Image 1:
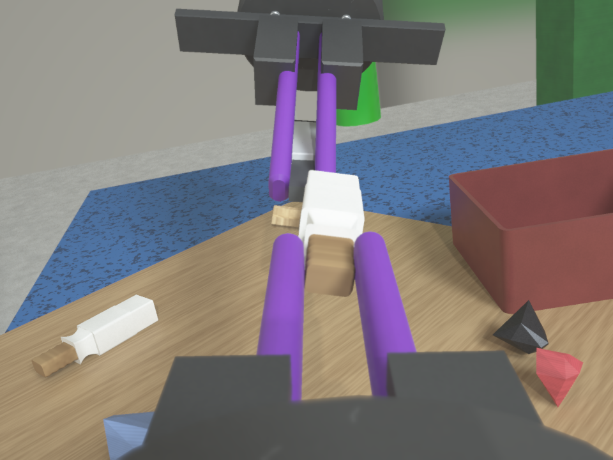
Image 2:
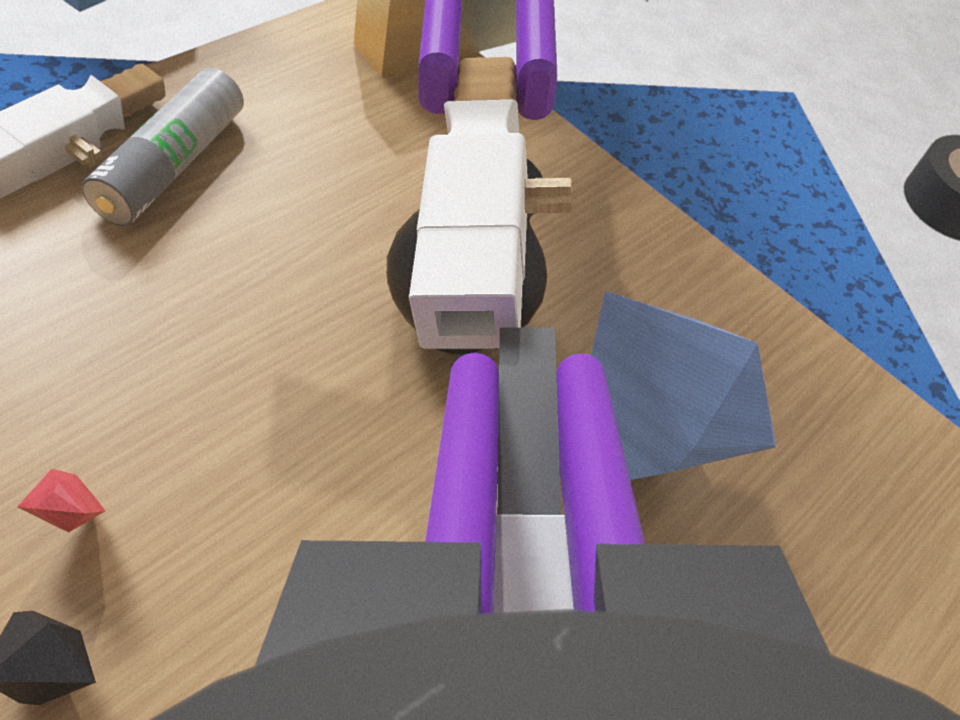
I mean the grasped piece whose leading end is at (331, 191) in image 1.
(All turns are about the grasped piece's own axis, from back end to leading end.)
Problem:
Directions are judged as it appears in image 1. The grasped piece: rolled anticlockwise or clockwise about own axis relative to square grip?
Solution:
Clockwise

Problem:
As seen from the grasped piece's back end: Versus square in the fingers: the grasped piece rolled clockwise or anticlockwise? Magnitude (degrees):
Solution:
Clockwise, 8°

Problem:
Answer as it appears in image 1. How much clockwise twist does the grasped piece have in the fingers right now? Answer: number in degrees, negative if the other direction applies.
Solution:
8

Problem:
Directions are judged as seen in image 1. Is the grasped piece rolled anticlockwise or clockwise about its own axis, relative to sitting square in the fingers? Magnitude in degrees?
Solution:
Clockwise, 8°
